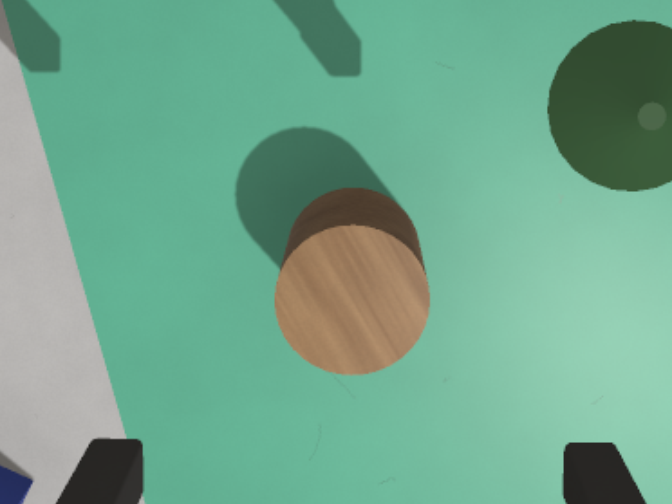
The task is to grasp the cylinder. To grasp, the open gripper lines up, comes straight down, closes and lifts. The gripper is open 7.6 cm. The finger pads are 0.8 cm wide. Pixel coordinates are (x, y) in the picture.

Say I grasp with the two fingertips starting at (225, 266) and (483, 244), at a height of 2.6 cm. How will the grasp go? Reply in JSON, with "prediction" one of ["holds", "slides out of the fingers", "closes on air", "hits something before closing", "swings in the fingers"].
{"prediction": "holds"}
